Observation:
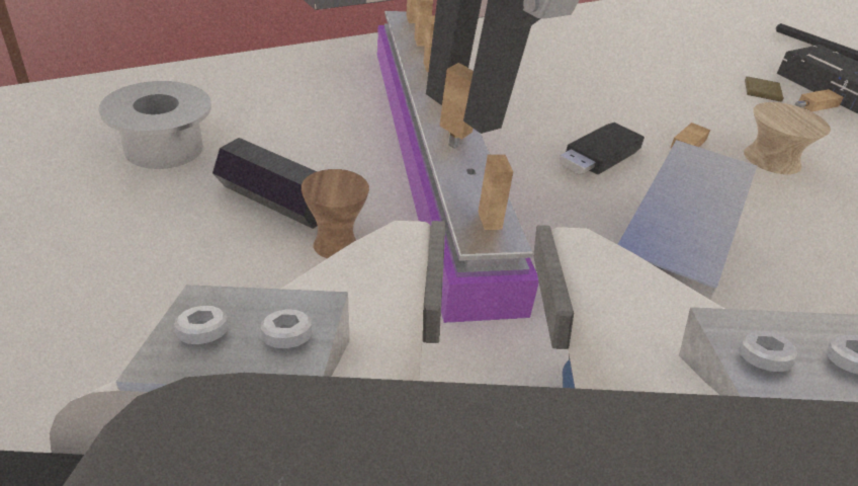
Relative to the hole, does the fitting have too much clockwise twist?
No.
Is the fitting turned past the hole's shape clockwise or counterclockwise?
counterclockwise
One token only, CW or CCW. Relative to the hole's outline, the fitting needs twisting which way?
CW
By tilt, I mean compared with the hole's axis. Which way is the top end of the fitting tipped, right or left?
It's tipped right.
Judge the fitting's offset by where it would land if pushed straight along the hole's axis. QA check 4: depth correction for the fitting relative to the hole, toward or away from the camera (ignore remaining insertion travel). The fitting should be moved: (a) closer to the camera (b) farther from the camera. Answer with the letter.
b
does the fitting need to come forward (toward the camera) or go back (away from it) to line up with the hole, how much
back, 2 mm
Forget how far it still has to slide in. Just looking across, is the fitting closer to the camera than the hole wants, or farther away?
closer
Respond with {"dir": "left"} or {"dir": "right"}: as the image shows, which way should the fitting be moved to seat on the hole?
{"dir": "right"}
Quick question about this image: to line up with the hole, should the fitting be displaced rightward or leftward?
It should be displaced rightward.
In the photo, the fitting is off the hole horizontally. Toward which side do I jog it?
The right side
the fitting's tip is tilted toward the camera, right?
no
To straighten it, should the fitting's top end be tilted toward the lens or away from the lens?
Away from the lens, 7 degrees.
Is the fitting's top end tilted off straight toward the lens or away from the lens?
Toward the lens, 7 degrees.
